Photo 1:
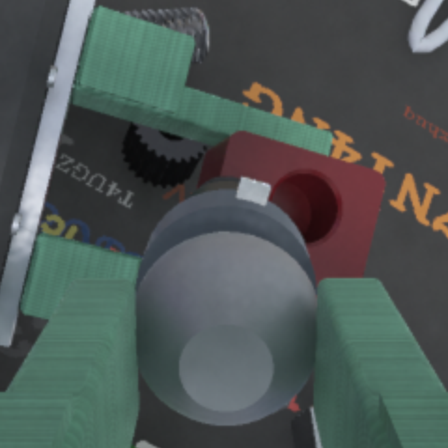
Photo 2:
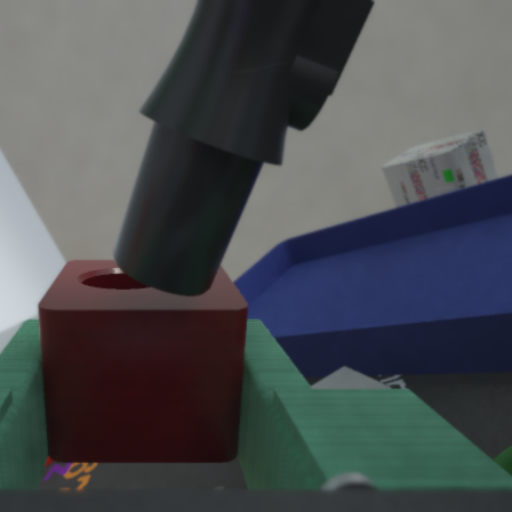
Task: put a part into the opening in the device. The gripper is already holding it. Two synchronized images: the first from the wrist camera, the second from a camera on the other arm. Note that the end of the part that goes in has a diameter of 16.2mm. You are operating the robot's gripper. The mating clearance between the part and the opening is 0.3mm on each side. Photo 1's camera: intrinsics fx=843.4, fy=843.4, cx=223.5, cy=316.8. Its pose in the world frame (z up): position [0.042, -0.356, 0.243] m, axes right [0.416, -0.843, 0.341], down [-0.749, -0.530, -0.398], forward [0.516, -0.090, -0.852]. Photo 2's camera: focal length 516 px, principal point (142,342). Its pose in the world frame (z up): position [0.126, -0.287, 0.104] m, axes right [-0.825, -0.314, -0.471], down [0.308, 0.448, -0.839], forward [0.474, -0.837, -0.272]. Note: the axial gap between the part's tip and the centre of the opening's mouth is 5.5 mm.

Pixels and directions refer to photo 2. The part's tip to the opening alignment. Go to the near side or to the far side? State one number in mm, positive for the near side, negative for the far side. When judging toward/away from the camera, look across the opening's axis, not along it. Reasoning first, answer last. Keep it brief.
Photo 2: tip at (160,271), opening at (124,277)
Photo 1: tip at (226,211), opening at (305,208)
Let g be the gap along the axis, d the offset away from photo 2's camera, and s the offset to the right in photo 2
s ≈ 6.3 mm
In photo 2 it looks 0.9 mm out along the axis: 0.97 g + 0.22 d - 0.01 s = 0.9
In photo 1 it looks -17.6 mm out along the axis: 0.32 g + 0.85 d - 0.42 s = -17.6
Solving: g = 5.4 mm, d = -19.6 mm
So: -19.6

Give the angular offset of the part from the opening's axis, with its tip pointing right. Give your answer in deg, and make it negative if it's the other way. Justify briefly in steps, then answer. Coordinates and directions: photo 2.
Tip at (160,271)
30 mm back along its center line: (237,64)
If it were straight, that would be at (163,54)
The difference has a component of 71.3 px right
At about 7.54 px/mm, that's 71.3 / 7.54 = 9.5 mm
Its tail end leans asin(9.5 / 30) = 18° that way, so its tip points left
So: -18

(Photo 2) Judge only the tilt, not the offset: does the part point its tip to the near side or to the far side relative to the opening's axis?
far side

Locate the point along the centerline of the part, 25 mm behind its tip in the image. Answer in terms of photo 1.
(226,237)

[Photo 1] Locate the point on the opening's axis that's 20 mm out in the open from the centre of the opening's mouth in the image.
(335,201)

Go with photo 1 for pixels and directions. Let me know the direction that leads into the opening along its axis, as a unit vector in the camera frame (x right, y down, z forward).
[-0.22, -0.06, 0.97]

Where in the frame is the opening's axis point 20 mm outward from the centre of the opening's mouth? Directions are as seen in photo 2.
(123,170)

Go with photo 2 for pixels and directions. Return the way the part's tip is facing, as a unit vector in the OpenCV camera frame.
[-0.32, 0.83, 0.46]

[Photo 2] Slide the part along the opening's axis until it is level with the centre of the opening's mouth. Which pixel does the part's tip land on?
(160,305)

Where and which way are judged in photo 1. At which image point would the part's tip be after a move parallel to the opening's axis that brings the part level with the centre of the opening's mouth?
(220,212)

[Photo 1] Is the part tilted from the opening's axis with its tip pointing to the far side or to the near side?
far side

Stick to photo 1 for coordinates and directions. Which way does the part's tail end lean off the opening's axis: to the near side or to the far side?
near side
